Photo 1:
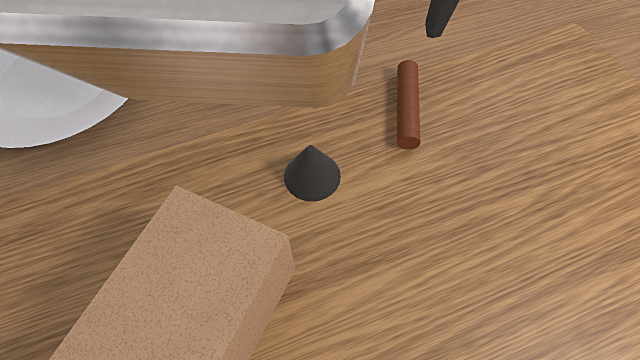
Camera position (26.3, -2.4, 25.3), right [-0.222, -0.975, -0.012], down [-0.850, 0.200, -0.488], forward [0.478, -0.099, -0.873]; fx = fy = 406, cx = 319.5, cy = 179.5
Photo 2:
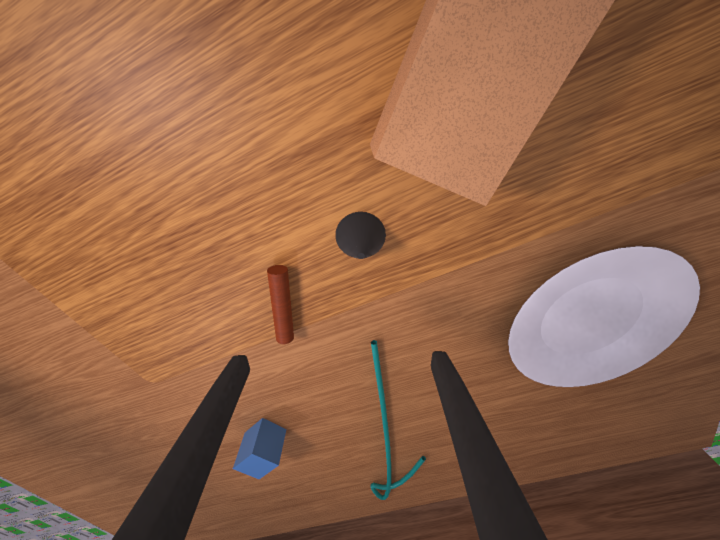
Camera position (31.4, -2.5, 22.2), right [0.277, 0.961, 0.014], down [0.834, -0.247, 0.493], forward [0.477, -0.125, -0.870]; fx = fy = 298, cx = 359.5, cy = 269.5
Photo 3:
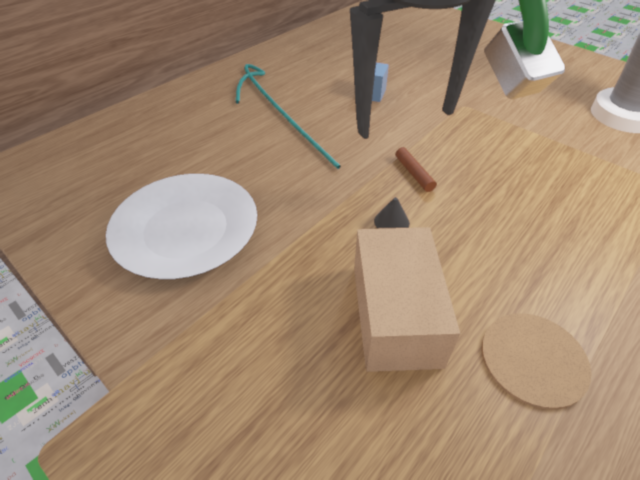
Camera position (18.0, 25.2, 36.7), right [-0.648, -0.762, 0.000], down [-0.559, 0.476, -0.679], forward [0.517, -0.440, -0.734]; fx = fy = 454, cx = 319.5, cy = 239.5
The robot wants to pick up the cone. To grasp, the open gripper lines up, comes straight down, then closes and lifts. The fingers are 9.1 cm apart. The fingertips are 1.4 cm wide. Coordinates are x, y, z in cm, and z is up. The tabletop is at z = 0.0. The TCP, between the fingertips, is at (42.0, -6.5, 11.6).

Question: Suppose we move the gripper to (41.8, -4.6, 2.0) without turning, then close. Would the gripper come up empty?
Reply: Yes

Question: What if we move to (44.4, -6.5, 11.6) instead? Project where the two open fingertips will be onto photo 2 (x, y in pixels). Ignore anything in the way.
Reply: (269, 393) and (438, 390)

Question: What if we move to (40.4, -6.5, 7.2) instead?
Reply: (259, 288) and (410, 285)

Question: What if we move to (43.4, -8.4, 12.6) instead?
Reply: (218, 405) and (401, 401)

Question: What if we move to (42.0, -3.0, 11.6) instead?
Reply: (314, 347) and (502, 344)
